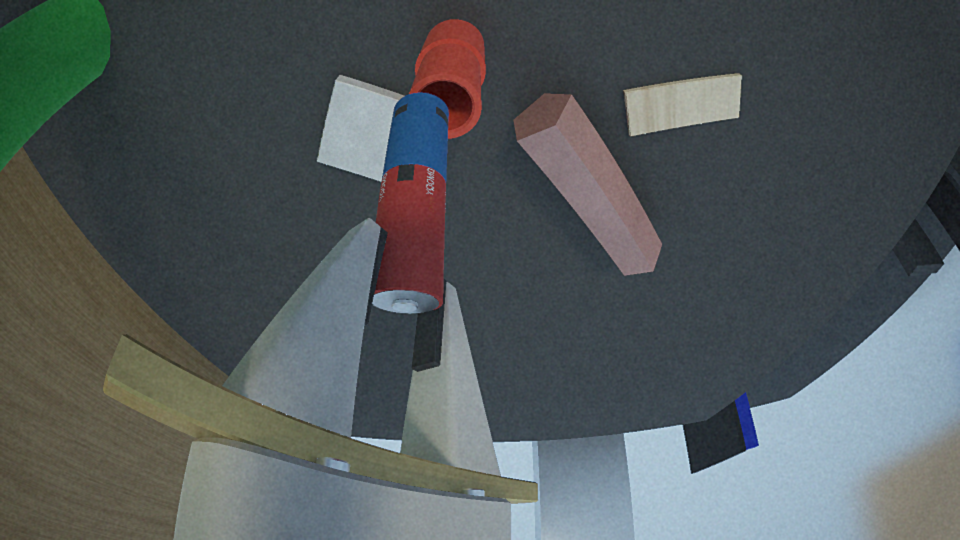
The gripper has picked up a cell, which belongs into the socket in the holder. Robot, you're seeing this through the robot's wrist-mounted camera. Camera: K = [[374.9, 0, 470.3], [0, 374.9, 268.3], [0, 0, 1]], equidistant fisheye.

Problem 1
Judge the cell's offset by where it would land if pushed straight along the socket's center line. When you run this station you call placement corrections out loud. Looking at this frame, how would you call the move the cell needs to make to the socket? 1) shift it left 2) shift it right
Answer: 2

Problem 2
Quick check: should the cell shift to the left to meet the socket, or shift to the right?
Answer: It should shift to the right.

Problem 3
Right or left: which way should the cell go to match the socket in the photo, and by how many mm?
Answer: Right, 7.0 mm

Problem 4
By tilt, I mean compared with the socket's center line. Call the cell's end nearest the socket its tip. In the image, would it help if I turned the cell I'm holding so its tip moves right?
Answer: Yes

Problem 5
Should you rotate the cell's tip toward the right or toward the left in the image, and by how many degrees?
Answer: Toward the right, 4.9°

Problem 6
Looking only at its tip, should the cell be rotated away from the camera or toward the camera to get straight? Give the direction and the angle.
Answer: Away from the camera, 14.2°

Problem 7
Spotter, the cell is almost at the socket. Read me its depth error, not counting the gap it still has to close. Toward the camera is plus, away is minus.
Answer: -2.5 mm

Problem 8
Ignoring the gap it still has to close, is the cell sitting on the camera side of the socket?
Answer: No
